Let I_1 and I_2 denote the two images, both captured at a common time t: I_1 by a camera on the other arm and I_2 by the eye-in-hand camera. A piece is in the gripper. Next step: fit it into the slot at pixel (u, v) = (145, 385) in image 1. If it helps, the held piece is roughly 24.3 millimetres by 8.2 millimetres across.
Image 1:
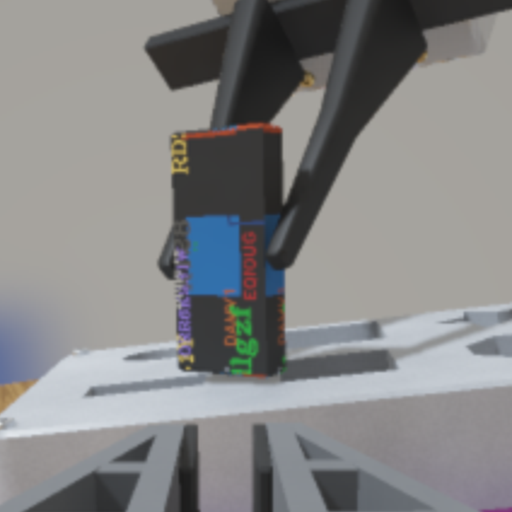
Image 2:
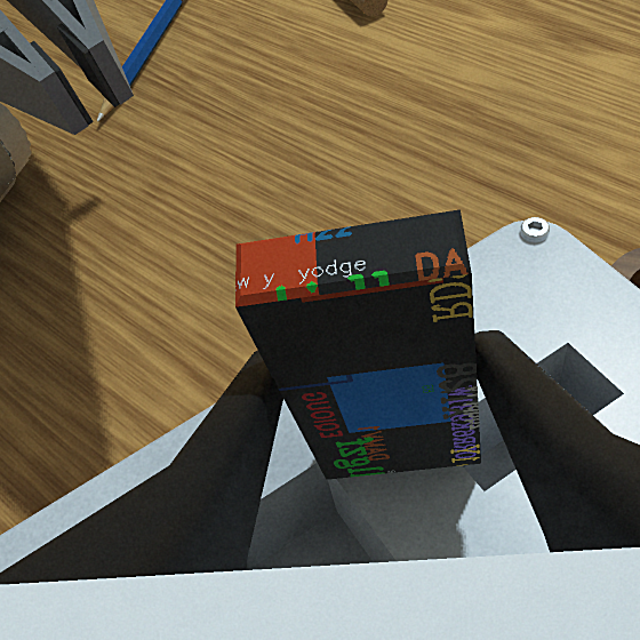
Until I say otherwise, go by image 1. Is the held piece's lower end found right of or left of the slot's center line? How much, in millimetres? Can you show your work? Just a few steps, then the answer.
Tip at x=231, y=372, slot at x=145, y=385
Gap along the axis ≈ 2.1 mm
Pushed straight in, it lands at x=232, y=381
Its miss has a component of 86.5 px right
Scale that way ≈ 4.27 px/mm
Offset = 86.5 / 4.27 = 20.3 mm
=> right, 20.3 mm
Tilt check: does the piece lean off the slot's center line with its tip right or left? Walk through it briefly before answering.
Tip at x=231, y=372
50 mm back along its center line: x=225, y=148
If it were straight, that would be at x=204, y=150
The difference has a component of 22.1 px right
At about 4.55 px/mm, that's 22.1 / 4.55 = 4.9 mm
Its upper end leans asin(4.9 / 50) = 6° that way, so its tip points left
=> left
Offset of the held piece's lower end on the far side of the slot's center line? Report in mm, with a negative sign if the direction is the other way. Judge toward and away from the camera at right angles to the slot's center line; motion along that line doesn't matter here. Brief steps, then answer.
Image 1: tip at x=231, y=372, slot at x=145, y=385
Image 2: tip at x=400, y=449, slot at x=528, y=413
Let g be the gap along the axis, d the offset away from image 1's camera, and s the offset to the right in image 1
s ≈ 20.3 mm
In image 1 it looks 0.3 mm out along the axis: 0.98 g + 0.19 d - 0.01 s = 0.3
In image 2 it looks -18.5 mm across the axis (right is positive): 0.82 d - 0.57 s = -18.5
Solving: g = 2.2 mm, d = -8.5 mm
=> -8.5
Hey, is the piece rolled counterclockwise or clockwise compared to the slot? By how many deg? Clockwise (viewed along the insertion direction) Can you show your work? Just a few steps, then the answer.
Across its tip, its midline runs from x=191, y=369 to x=273, y=375
Matched to the slot, that would run from x=181, y=373 to x=280, y=371
So it's rolled about 31° clockwise
=> clockwise, 31°
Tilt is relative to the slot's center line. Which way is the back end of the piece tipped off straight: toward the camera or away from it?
The back end is tipped away from the camera.
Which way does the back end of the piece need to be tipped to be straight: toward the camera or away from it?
The back end needs to be tipped toward the camera.
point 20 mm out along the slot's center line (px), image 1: x=133, y=302
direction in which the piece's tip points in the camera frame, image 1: [0.03, 0.98, 0.17]
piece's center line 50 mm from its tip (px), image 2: x=353, y=276
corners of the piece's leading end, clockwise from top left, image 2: x=329, y=437, x=469, y=422, x=475, y=461, x=331, y=476
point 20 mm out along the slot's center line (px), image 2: x=538, y=344
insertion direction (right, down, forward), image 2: [0.15, 0.59, 0.79]
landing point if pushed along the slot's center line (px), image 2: x=401, y=455
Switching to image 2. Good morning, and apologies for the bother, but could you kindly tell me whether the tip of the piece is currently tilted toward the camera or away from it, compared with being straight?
Away
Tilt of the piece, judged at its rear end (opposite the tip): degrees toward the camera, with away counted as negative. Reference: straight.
5°
